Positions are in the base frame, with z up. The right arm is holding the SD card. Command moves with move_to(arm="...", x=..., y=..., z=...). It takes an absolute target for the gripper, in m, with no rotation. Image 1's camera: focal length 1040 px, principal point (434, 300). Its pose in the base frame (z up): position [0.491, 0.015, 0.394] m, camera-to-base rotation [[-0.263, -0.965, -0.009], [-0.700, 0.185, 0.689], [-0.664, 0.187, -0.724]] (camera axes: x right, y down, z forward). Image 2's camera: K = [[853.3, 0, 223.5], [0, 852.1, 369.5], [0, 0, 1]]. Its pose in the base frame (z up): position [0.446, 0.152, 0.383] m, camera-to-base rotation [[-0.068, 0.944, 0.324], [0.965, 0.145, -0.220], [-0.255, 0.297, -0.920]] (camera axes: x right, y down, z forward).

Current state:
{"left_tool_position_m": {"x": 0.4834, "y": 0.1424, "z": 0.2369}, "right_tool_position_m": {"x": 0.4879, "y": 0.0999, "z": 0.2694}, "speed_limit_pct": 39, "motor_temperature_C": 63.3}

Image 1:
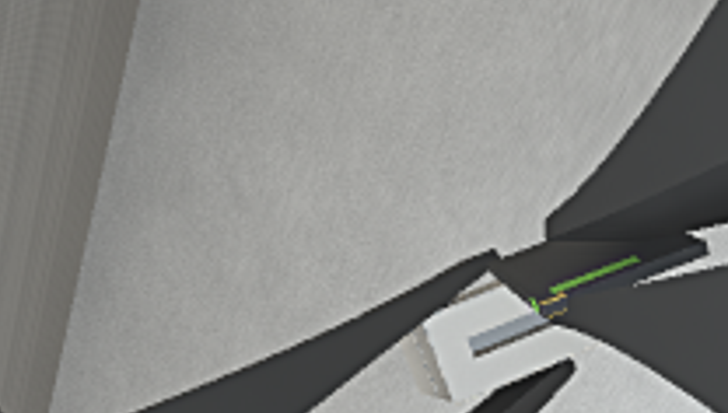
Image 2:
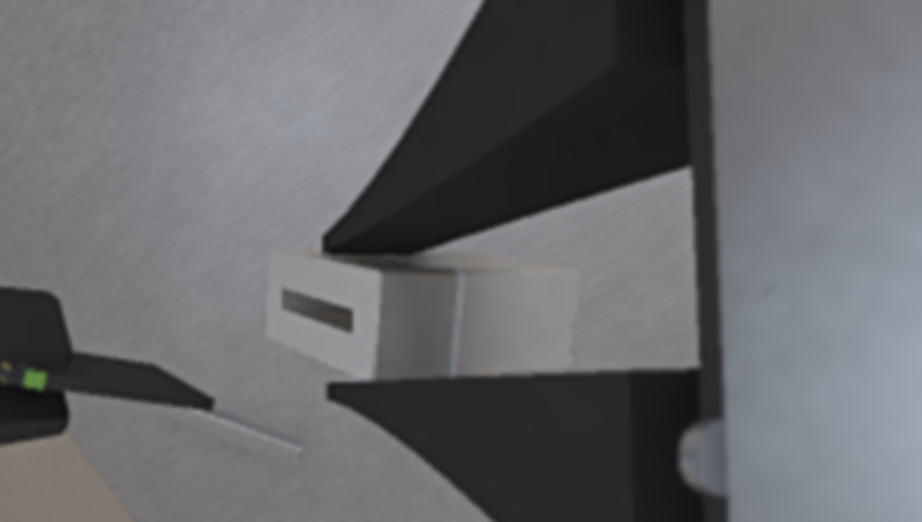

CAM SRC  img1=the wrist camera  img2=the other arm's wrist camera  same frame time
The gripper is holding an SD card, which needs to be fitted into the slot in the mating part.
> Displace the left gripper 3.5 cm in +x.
move_to(arm="left", x=0.5184, y=0.1424, z=0.2369)
